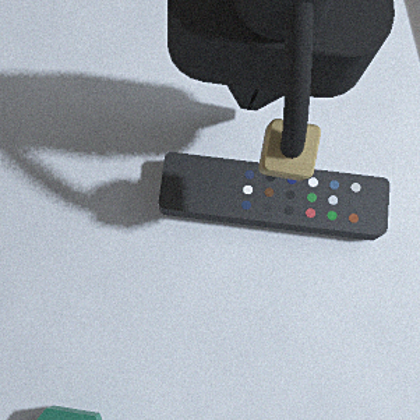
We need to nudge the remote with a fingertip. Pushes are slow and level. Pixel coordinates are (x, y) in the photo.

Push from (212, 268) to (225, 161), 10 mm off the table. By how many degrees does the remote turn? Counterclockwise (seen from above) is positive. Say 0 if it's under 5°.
-30
